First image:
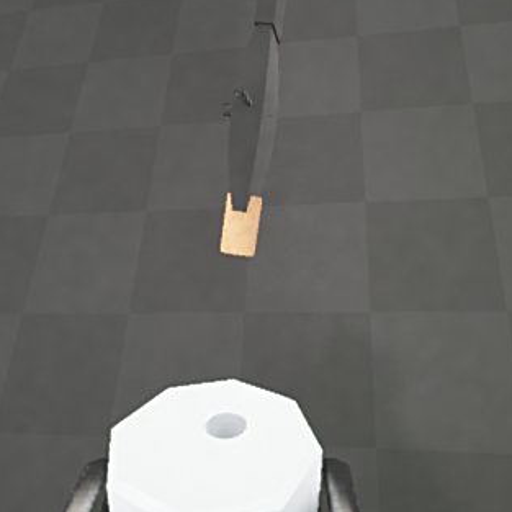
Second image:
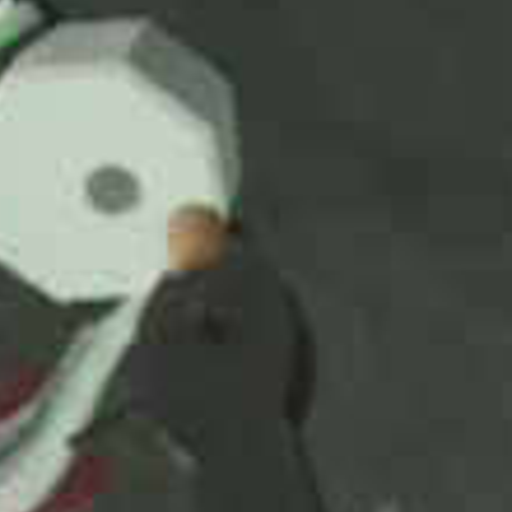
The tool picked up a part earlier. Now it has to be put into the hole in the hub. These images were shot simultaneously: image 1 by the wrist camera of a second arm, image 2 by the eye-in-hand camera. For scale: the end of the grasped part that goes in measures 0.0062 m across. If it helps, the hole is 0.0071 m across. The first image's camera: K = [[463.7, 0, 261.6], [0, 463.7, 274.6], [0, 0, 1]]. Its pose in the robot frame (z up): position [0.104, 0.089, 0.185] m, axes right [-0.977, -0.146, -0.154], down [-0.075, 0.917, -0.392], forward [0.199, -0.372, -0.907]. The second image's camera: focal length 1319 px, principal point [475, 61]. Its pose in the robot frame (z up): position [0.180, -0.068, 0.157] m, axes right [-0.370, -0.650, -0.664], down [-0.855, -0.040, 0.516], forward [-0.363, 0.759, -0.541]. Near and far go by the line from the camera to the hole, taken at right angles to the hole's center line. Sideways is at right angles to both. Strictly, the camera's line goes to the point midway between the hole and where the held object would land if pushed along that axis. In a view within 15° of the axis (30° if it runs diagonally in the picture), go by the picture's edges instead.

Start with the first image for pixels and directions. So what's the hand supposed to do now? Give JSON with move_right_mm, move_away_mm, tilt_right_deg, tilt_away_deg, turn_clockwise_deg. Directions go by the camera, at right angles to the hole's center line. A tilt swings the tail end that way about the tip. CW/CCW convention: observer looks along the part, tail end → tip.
{"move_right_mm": -2.4, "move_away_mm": -16.5, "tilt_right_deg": -9, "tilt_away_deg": -12, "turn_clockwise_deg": 0}
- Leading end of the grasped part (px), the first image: [237, 253]
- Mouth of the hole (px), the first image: [226, 424]
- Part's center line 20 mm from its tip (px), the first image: [252, 141]
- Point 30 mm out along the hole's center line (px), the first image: [221, 250]
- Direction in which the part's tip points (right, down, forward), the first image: [-0.14, 0.98, 0.11]
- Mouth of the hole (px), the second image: [112, 191]
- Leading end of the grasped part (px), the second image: [194, 227]
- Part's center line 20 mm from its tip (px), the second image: [218, 329]
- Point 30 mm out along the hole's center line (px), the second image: [49, 327]
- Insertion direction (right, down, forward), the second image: [-0.04, -0.37, 0.93]
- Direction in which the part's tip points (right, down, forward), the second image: [-0.30, -0.35, 0.89]
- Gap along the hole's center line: 25 mm
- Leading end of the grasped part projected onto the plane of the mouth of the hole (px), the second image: [226, 128]
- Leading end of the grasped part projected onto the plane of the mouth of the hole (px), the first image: [238, 371]
